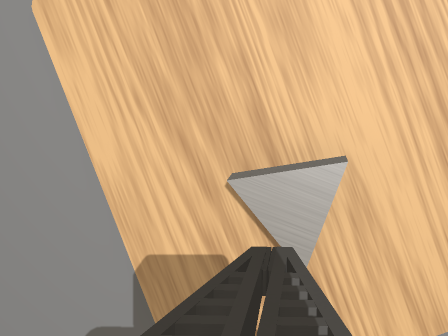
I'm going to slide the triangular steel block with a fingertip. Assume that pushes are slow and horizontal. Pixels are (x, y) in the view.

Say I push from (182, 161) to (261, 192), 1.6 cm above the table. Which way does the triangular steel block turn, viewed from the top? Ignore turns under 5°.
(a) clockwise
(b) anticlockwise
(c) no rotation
c
